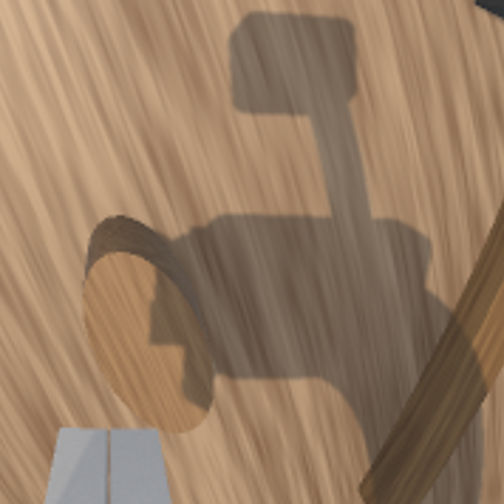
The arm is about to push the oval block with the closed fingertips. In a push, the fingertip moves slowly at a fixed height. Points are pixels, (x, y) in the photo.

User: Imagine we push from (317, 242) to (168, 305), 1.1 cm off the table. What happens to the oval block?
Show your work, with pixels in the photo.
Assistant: In the photo, it goes mostly left.
The center of mass is at (148, 325). Projected to the push's height, it's at (147, 316).
The push's line passes through the center of mass.
Pushing left, through the center of mass, slides it with almost no turn.
Answer: It slides along with almost no turn.
